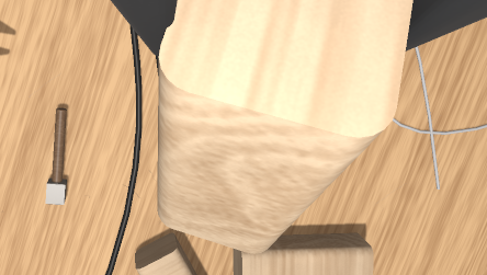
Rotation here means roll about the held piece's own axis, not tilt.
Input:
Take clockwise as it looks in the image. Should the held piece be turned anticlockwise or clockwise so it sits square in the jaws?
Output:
Anticlockwise

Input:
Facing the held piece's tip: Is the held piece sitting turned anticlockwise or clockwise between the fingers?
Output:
Anticlockwise

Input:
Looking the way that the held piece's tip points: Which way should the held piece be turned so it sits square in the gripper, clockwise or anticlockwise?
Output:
Anticlockwise

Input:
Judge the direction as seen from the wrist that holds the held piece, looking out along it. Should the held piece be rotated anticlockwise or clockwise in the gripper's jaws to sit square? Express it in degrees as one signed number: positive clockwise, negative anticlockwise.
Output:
-18
